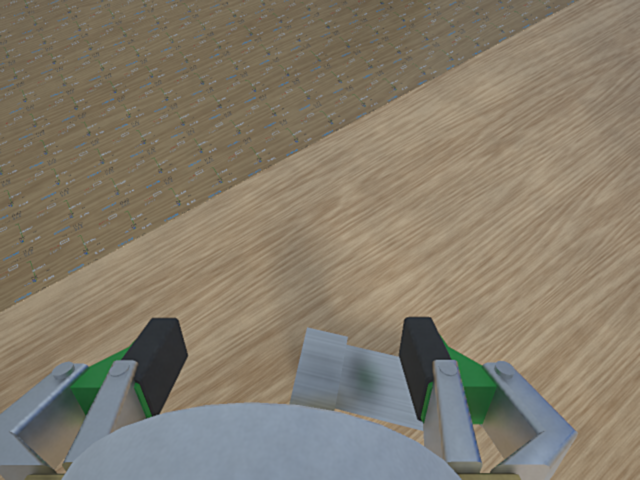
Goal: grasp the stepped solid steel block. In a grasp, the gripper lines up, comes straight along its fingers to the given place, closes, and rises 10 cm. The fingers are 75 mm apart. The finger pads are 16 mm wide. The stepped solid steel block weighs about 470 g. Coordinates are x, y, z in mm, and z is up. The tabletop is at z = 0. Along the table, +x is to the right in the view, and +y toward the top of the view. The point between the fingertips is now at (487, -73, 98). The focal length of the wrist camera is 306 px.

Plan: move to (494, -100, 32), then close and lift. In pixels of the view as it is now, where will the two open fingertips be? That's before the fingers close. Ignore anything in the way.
(241, 405) and (388, 404)

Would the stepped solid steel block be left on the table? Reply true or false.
false
